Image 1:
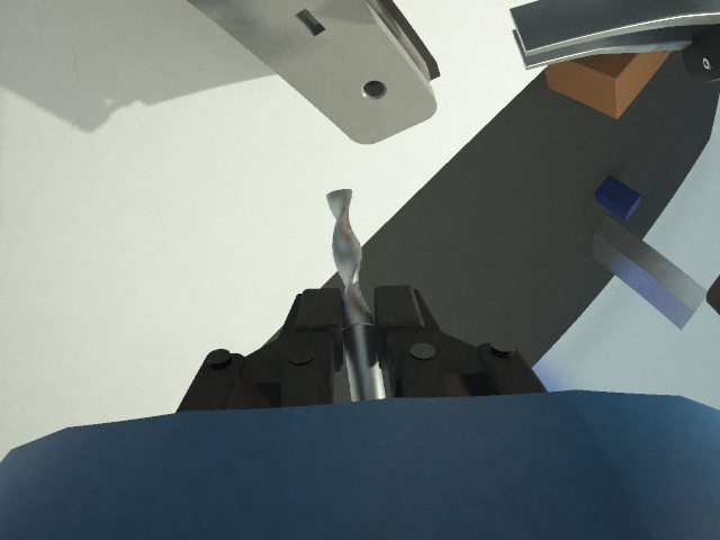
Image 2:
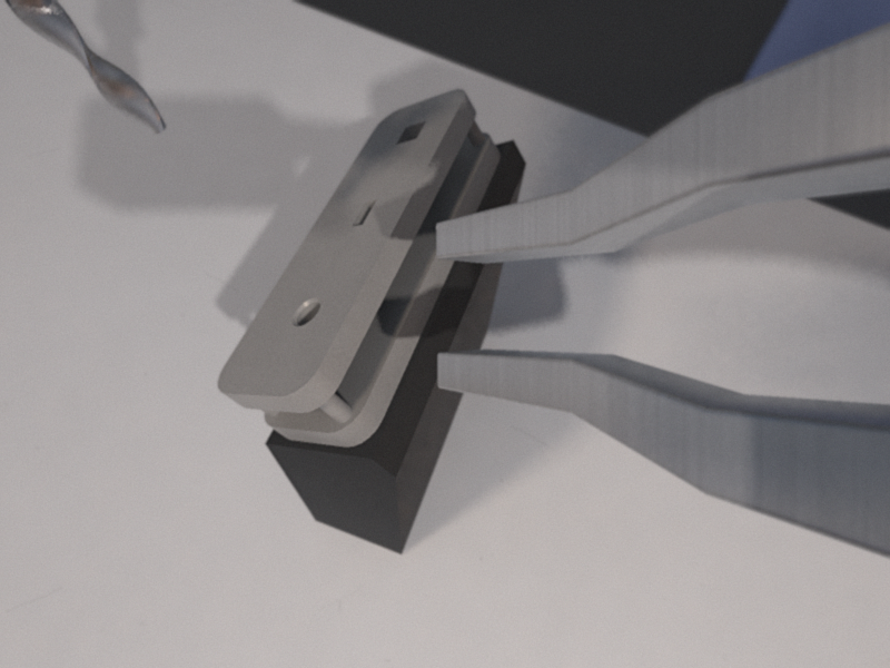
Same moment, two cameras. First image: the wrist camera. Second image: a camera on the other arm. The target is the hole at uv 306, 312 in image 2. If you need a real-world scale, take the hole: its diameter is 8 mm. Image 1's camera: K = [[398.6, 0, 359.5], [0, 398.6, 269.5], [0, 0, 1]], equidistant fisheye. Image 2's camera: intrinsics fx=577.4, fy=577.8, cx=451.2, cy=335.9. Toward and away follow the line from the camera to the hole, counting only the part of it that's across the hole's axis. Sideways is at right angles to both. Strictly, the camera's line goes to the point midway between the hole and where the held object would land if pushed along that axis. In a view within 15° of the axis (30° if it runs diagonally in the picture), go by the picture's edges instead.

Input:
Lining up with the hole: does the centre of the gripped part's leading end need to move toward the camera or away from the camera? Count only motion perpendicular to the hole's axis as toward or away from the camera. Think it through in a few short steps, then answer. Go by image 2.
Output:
Image 2: leading end at (159, 128), hole at (306, 312)
Image 1: leading end at (339, 193), hole at (373, 90)
Let g be the gap along the axis, d the offset away from image 2's camera, and s the offset downward in image 2
s ≈ -7.2 mm
In image 2 it looks 51.8 mm out along the axis: 0.88 g + 0.47 d + 0.01 s = 51.8
In image 1 it looks -12.5 mm across the axis (right is positive): -1.0 d - 0.02 s = -12.5
Solving: g = 52.2 mm, d = 12.6 mm
=> Toward
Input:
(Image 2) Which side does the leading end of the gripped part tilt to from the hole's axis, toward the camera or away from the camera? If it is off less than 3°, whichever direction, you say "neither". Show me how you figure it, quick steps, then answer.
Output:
If it were straight, the gripped part would be seen about 82° from end-on
It's seen about 76° from end-on
Its tail end leans 82 - 76 = 6° toward the camera, so its leading end points away from the camera
=> Away
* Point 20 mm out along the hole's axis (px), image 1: (377, 126)
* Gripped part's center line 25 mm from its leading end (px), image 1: (350, 274)
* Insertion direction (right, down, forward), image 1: [-0.04, -0.91, 0.42]
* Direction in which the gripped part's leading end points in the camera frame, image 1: [-0.14, -0.90, 0.41]
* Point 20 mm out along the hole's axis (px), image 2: (252, 261)
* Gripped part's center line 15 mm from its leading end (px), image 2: (100, 70)
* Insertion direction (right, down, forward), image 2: [0.50, 0.59, 0.64]
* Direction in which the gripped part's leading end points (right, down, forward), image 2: [0.45, 0.54, 0.71]
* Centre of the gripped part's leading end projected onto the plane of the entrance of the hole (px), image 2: (309, 278)
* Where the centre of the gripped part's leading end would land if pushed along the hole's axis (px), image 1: (337, 78)
